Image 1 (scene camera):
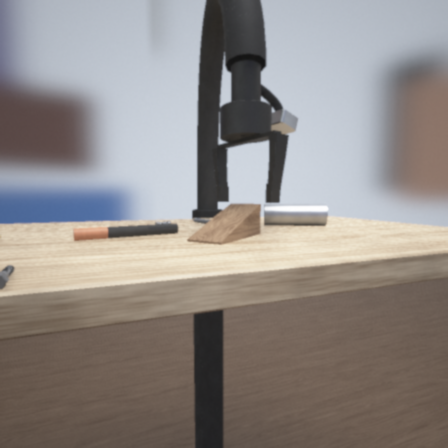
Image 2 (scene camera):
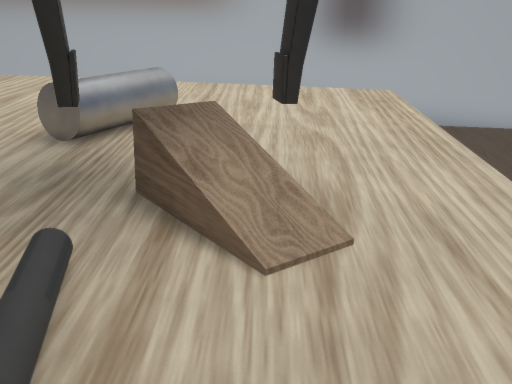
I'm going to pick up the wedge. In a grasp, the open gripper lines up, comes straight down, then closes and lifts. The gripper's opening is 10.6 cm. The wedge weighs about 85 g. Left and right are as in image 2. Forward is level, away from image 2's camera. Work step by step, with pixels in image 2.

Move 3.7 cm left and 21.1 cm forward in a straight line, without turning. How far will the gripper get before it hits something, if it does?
Path of the gripper's tip: (182, 102) to (172, 58)
Height above the table: 4.8 cm to 4.8 cm
Nothing is in the way.
Answer: All the way
